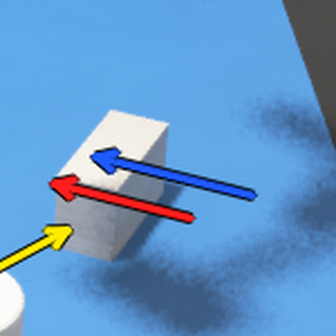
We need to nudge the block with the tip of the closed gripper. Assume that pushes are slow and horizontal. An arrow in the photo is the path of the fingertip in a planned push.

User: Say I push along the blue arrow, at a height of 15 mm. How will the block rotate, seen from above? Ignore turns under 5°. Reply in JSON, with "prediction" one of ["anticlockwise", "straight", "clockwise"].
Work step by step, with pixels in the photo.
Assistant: The push goes from (252, 195) to (96, 156).
In the photo, it goes mostly left.
The center of mass is at (111, 184).
The push's line passes above the center of mass.
Pushing left, above the center of mass, turns it counterclockwise.
Answer: {"prediction": "anticlockwise"}
